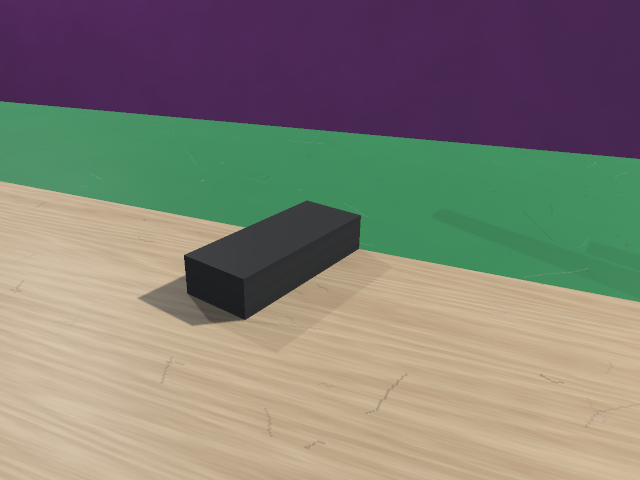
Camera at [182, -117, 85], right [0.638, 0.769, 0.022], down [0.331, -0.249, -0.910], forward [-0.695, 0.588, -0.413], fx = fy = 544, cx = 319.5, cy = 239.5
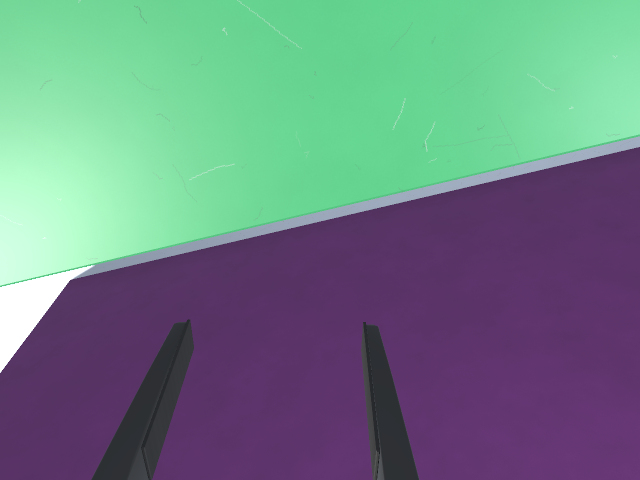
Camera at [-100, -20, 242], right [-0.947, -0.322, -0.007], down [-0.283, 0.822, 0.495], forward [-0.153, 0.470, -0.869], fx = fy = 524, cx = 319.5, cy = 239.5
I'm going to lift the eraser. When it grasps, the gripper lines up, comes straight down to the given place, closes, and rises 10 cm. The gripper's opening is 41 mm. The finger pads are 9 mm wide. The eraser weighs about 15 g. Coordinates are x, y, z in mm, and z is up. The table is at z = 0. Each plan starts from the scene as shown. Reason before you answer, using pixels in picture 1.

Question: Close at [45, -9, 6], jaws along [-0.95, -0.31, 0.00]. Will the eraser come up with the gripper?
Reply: Open fingertips: [257, 225] and [354, 252]
Their height above the table: 6 mm
Way in: clear.
The fingers overlap it by 7 mm from their tips.
Width at the pads: 23 mm
Once gripped, the pads press on it head-on.
Weight: about 15 g
Center of mass: [280, 251], 14 mm horizontally from the middle of where it's gripped
The pads can hold that.
Answer: Yes

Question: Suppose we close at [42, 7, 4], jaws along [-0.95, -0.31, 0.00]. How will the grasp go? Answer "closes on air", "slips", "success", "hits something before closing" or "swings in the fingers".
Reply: Open fingertips: [286, 217] and [380, 243]
Their height above the table: 4 mm
Way in: clear.
The fingers overlap it by 9 mm from their tips.
Width at the pads: 23 mm
Once gripped, the pads press on it head-on.
Weight: about 15 g
Center of mass: [280, 251], 29 mm horizontally from the middle of where it's gripped
The pads can hold that.
Answer: success

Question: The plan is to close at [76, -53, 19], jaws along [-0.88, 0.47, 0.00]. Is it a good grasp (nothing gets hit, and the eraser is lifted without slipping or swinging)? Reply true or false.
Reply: Open fingertips: [236, 243] and [249, 320]
Their height above the table: 19 mm
Way in: clear.
Between the pads: nothing. They close 5 mm short of it.
Answer: false
